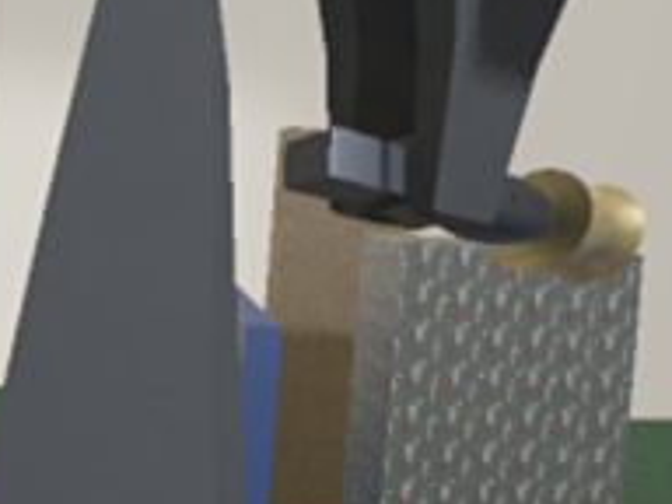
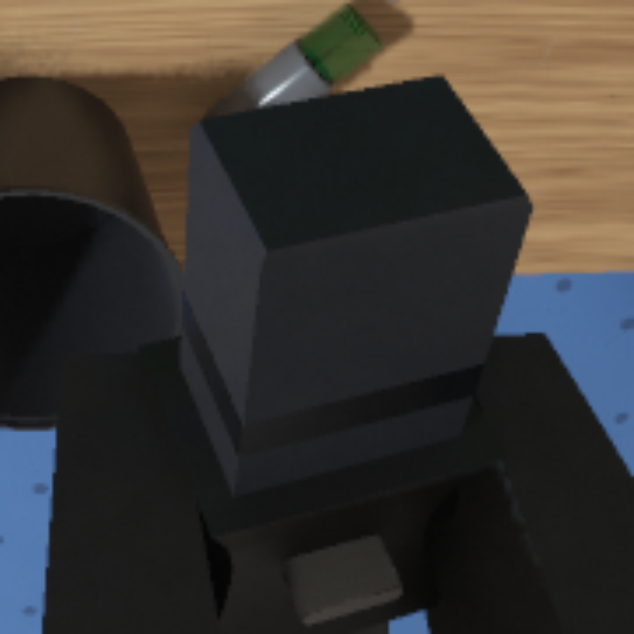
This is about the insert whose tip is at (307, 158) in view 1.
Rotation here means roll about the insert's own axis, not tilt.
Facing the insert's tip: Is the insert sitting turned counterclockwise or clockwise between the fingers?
Counterclockwise
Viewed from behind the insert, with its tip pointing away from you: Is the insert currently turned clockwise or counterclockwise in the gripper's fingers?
Clockwise
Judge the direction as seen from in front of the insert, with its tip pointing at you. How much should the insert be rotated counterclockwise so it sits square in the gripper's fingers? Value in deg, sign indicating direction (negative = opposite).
-11
